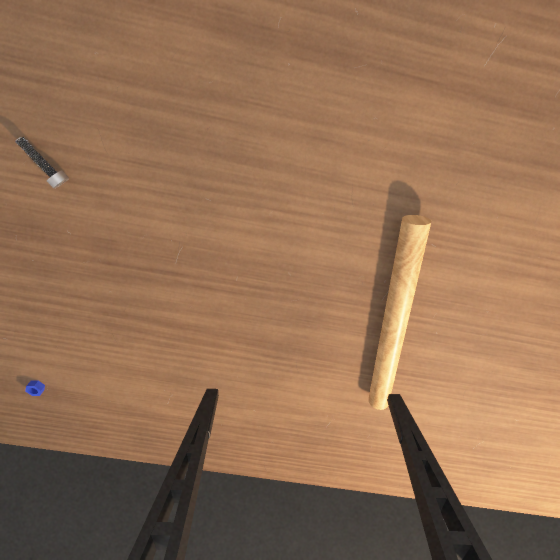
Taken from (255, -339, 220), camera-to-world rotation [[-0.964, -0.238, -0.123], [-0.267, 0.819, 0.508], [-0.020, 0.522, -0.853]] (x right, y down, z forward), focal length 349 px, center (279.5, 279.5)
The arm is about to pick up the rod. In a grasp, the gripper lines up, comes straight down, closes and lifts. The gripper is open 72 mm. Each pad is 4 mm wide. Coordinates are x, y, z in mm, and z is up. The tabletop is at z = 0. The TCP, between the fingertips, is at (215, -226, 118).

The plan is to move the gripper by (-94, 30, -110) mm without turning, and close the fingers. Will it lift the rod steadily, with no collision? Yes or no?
Yes

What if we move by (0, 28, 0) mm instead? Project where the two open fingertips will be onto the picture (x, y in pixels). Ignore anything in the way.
(207, 431) and (362, 436)

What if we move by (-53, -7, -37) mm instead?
(331, 347) and (468, 351)

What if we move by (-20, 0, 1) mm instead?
(263, 403) and (431, 408)

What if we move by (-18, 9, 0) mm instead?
(254, 413) and (416, 417)
